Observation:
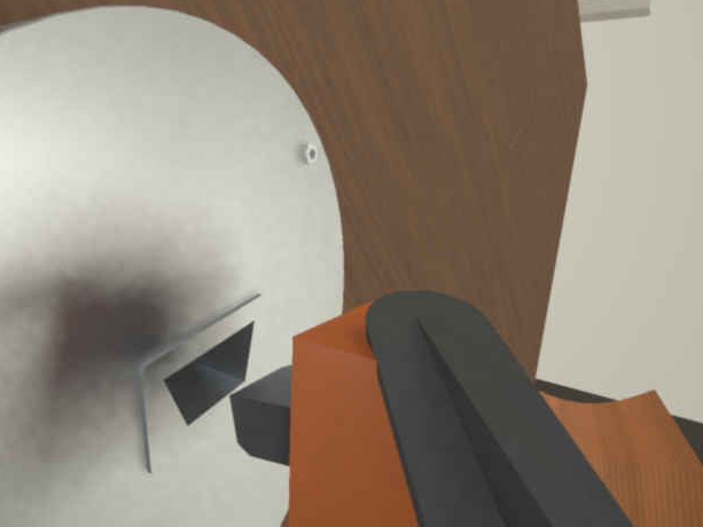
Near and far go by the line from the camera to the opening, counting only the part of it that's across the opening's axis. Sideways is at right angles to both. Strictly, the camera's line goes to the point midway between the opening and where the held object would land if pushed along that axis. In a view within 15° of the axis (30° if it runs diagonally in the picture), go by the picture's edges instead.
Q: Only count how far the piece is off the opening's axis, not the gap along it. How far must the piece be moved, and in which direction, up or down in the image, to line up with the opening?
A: 2.1 mm up

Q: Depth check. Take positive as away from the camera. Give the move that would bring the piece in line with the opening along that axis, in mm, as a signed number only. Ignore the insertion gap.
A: +1.5

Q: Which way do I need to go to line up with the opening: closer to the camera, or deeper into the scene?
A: Deeper into the scene.

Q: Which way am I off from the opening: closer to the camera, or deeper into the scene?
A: Closer to the camera.

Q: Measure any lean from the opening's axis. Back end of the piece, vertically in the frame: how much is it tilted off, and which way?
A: 8°, up

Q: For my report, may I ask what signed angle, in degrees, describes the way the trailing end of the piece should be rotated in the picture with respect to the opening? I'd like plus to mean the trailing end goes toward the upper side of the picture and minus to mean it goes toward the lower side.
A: -8°

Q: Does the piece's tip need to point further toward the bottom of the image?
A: No

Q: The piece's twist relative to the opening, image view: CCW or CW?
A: CW

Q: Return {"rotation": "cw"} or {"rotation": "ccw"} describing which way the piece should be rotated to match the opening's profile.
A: {"rotation": "ccw"}

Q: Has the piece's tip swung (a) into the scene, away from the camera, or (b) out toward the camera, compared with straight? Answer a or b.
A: b
